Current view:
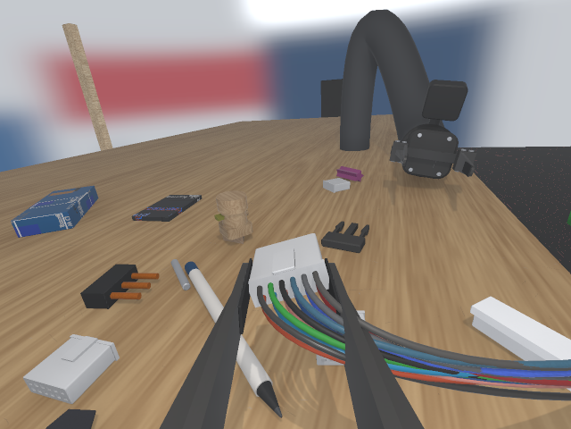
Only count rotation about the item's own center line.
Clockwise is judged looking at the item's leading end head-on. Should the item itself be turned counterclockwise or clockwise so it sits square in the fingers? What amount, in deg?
Counterclockwise, 17°

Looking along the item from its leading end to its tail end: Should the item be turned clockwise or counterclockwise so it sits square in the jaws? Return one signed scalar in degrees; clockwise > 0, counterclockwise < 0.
-17

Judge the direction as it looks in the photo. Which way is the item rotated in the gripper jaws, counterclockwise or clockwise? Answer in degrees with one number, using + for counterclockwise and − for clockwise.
17
